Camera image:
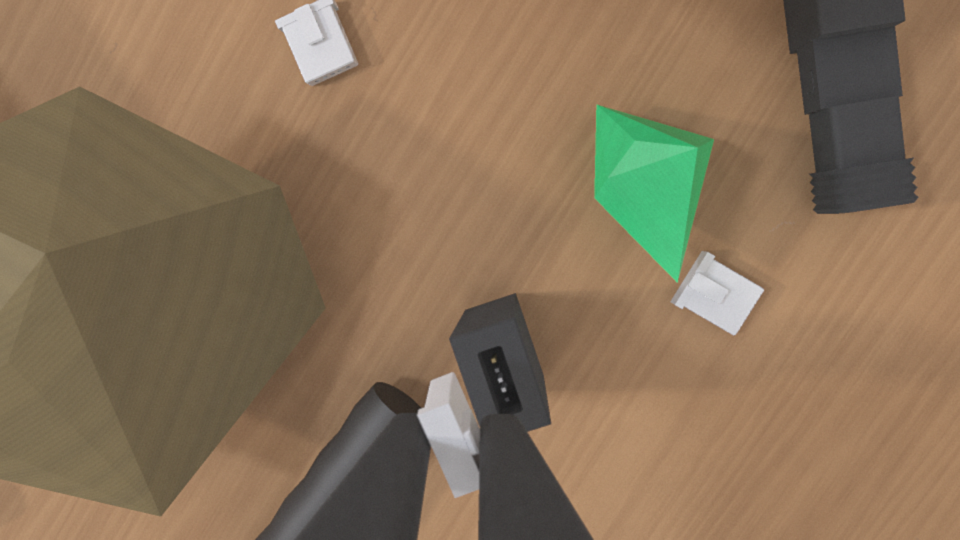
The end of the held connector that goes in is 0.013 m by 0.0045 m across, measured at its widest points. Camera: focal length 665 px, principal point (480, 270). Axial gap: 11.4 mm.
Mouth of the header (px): (500, 382)
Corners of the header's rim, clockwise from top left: (476, 352), (501, 344), (523, 411), (499, 418)
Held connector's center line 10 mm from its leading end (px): (453, 433)
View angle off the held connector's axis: 23°
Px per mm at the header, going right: 5.3
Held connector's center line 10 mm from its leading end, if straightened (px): (450, 426)
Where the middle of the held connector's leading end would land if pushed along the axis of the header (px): (462, 391)

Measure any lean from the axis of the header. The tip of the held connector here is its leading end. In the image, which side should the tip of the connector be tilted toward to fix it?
Right

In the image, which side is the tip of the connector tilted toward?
Left

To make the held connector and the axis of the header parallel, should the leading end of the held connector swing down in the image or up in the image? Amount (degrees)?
6° down

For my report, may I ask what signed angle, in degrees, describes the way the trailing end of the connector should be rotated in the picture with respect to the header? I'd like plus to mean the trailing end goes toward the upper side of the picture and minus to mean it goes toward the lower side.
+6°

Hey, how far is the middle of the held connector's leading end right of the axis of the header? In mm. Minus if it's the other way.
-7

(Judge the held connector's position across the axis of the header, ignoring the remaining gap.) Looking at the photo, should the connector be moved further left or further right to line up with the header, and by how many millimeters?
Further right, 7 mm

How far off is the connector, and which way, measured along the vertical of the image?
2 mm toward the bottom

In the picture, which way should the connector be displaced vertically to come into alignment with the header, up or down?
Up

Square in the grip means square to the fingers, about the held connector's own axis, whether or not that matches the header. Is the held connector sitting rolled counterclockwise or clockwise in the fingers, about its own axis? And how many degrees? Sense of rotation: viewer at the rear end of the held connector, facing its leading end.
22° counterclockwise

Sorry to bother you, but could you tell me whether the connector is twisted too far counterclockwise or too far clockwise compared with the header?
Counterclockwise

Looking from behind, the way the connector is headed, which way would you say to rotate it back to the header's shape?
Clockwise.
